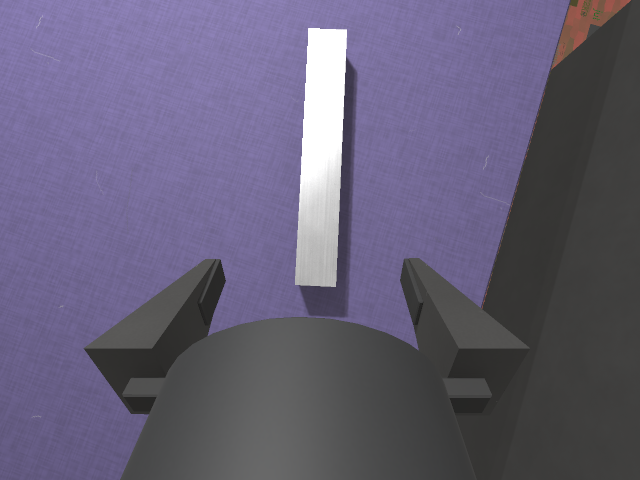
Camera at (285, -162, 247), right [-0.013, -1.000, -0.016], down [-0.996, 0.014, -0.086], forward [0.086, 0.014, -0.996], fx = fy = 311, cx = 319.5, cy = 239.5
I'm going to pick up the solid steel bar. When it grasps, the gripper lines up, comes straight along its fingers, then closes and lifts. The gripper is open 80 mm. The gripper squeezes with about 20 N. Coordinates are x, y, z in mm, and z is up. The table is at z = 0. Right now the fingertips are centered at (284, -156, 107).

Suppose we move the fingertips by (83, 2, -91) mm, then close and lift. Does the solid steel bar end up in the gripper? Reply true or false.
true

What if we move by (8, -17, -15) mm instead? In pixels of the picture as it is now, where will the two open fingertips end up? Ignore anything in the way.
(267, 252) and (427, 251)

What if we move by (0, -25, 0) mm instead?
(278, 269) and (457, 268)

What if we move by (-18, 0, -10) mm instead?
(230, 307) and (397, 307)

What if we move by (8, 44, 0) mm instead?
(127, 252) and (303, 251)
